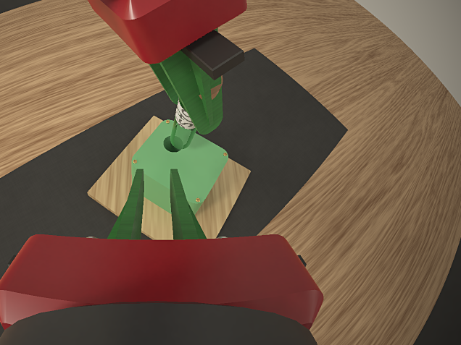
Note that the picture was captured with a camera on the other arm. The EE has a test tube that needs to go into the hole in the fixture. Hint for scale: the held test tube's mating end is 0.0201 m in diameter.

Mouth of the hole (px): [173, 143]
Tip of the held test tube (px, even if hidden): [180, 139]
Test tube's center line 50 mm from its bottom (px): [187, 120]
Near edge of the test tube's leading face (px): [178, 148]
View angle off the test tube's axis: 18°
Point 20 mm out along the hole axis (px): [175, 132]
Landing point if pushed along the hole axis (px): [177, 151]
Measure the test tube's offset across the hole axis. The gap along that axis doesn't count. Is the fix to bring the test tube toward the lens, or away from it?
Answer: Away from the lens, 8.5 mm.
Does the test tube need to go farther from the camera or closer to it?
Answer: Farther from the camera, by 8.5 mm.
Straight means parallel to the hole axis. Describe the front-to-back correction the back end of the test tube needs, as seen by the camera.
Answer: Leaning away from the camera
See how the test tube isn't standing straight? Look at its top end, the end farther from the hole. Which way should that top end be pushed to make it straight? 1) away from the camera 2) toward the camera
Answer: 1
